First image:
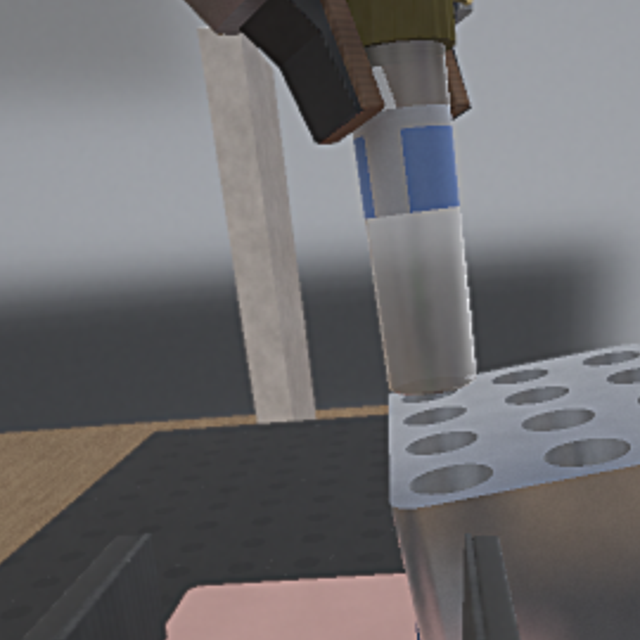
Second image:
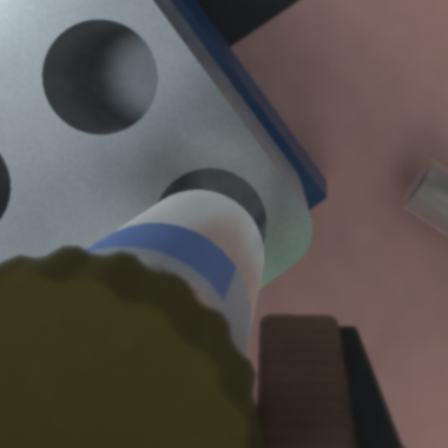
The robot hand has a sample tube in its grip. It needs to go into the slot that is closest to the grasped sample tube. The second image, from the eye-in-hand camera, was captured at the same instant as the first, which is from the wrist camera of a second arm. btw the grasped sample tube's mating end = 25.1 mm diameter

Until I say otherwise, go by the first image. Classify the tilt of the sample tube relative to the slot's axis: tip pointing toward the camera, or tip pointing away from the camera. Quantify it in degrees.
away, 1°

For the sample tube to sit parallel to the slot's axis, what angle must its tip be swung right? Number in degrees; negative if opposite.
4

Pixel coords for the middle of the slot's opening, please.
(450, 478)

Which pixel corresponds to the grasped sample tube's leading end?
(433, 385)

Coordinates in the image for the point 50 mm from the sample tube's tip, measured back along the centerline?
(409, 194)

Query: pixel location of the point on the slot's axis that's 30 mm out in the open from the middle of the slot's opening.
(432, 379)

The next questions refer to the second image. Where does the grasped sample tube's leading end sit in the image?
(198, 255)

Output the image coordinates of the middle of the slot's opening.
(210, 224)

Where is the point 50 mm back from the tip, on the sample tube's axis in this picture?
(149, 327)

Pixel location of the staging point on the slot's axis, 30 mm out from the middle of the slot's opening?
(197, 256)

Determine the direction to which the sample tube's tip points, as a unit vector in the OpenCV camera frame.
[0.01, -0.02, 1.00]

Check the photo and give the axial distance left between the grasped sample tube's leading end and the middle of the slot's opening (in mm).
28 mm

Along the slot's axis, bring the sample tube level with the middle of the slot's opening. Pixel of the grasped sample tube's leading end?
(210, 225)

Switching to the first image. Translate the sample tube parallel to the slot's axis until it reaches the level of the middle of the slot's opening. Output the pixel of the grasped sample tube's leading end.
(450, 478)

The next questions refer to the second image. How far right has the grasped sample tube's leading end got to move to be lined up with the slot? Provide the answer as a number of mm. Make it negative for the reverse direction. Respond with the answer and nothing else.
0
